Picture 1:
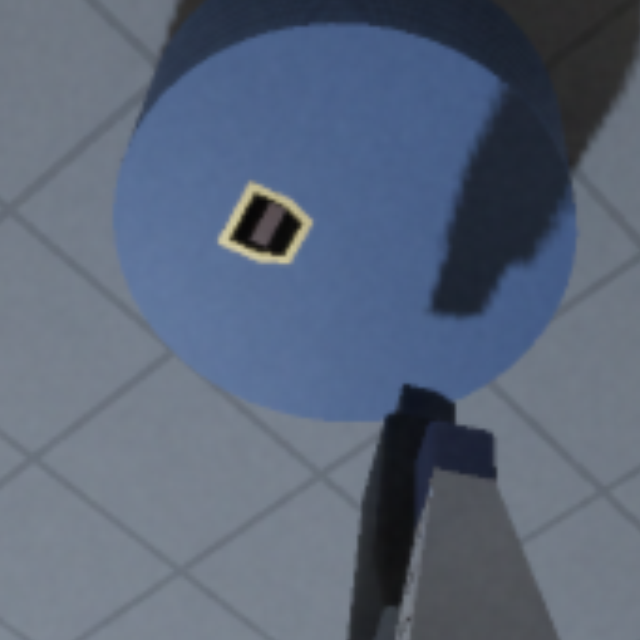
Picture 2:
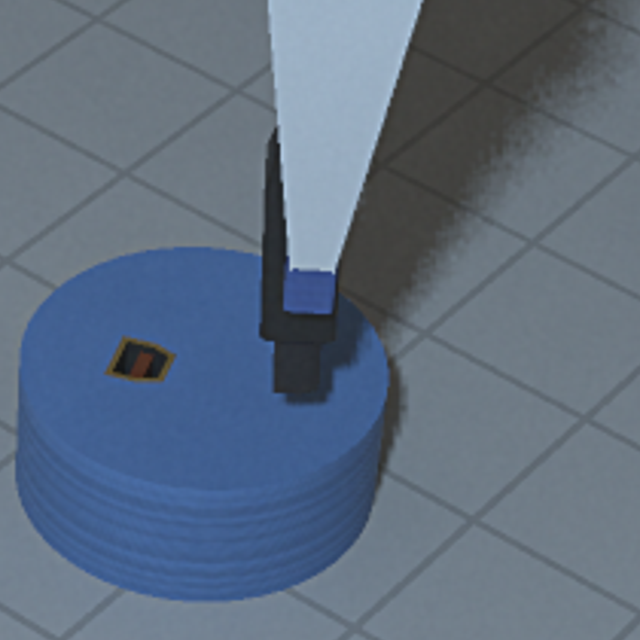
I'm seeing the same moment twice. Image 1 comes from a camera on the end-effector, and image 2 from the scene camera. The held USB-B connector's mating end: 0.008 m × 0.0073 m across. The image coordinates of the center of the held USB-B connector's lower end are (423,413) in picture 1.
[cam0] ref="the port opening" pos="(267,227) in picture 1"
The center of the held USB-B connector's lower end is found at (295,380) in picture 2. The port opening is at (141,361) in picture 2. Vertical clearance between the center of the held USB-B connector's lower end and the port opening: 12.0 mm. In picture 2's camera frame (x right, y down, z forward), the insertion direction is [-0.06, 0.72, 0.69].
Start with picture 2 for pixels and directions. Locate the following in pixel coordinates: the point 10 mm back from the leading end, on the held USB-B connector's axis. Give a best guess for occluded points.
(298,328)
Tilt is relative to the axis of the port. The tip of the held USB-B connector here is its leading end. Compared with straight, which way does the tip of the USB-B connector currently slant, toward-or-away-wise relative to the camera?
Toward the camera
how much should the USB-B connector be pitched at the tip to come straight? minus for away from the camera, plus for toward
-5.1°
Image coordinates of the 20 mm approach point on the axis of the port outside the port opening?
(147,266)
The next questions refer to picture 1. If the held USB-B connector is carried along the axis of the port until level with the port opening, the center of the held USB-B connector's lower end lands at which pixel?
(423,359)
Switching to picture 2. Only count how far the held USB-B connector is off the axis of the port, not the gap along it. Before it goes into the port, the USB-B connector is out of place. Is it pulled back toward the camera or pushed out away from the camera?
Pulled back
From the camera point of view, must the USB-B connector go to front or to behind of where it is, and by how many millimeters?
To behind, 15.2 mm
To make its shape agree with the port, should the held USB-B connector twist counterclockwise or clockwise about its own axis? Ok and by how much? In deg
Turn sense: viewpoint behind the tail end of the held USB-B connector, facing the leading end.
Clockwise, 14.3°
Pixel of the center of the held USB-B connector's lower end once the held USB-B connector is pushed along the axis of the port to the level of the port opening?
(290,437)
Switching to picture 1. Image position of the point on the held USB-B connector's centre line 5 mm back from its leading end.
(422,434)
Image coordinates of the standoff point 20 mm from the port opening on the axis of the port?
(252,314)
